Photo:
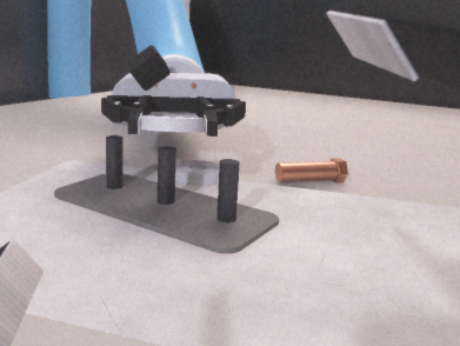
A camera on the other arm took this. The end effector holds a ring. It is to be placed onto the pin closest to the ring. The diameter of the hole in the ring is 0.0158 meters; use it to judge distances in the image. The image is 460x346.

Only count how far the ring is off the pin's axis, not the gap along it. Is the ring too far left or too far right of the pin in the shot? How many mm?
Right, 3 mm

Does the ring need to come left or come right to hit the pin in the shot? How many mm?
Left, 3 mm

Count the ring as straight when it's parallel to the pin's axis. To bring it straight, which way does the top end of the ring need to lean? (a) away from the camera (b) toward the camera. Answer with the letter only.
b

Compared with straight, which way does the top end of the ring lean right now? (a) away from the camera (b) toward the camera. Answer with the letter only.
a

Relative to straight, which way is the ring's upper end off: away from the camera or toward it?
Its upper end is off away from the camera.
